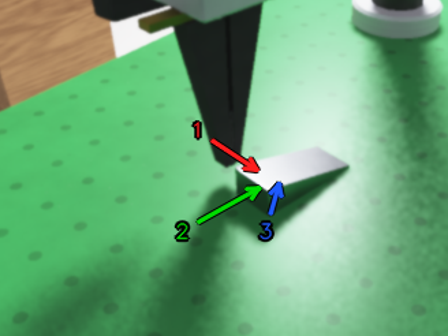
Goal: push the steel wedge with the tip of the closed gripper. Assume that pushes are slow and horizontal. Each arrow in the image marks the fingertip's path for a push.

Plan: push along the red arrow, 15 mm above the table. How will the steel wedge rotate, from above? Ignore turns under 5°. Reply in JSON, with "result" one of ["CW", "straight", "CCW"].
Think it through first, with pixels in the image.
The push goes from (212, 140) to (256, 169).
In the image, it goes mostly right.
The center of mass is at (284, 177). Projected to the push's height, it's at (284, 168).
The push's line passes below the center of mass.
Pushing right, below the center of mass, turns it counterclockwise.
Answer: {"result": "CCW"}
